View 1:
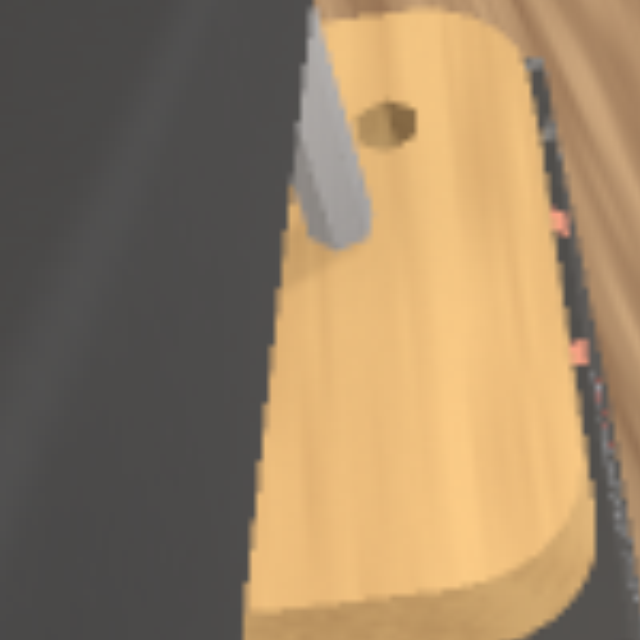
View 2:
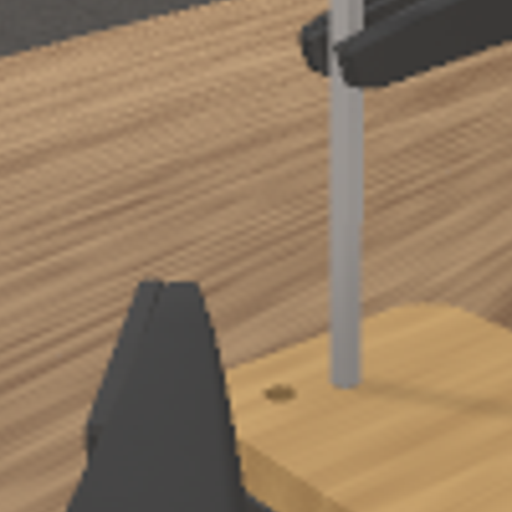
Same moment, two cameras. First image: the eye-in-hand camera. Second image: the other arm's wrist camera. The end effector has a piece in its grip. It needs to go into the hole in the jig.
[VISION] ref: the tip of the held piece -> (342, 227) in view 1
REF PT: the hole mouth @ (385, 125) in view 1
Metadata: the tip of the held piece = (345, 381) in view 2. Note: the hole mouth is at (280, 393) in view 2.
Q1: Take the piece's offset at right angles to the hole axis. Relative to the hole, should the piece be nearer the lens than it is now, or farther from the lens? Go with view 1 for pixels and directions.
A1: Farther

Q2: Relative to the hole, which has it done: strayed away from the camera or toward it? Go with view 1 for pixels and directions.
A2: toward

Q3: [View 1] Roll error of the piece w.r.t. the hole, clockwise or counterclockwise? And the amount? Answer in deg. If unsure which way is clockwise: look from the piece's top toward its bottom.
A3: Hard to tell from this view: probably between 33° clockwise and 2° clockwise. A closer look or another angle would help.

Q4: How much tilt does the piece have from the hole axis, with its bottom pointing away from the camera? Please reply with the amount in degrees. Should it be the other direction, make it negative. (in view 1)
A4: 0
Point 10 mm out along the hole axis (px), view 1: (361, 30)
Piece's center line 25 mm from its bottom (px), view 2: (346, 221)
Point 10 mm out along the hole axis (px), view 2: (278, 331)
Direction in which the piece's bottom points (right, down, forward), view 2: [0.01, 0.94, 0.34]
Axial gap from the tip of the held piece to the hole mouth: 0.2 mm
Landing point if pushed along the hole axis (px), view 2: (345, 382)
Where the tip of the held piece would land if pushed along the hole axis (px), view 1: (342, 228)
